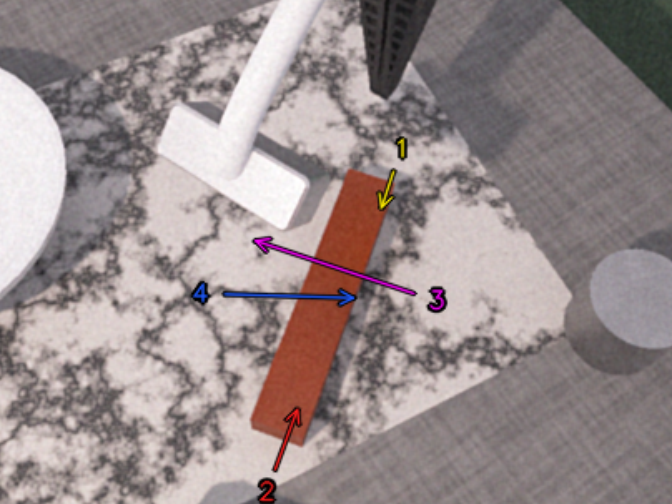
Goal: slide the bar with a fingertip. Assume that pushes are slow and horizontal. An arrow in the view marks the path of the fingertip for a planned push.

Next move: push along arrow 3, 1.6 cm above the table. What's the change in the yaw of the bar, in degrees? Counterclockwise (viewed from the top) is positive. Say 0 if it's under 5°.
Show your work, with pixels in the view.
The push goes from (414, 293) to (255, 240).
In the view, it goes mostly left.
The center of mass is at (326, 299).
The push's line passes above the center of mass.
Pushing left, above the center of mass, turns it counterclockwise.
Answer: 47
